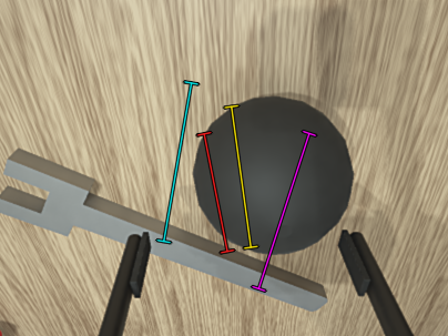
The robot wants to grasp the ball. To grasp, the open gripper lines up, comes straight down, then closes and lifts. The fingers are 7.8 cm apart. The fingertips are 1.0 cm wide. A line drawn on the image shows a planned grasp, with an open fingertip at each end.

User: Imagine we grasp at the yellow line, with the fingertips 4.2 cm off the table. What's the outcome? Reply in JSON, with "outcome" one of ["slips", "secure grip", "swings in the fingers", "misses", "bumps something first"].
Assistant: {"outcome": "secure grip"}
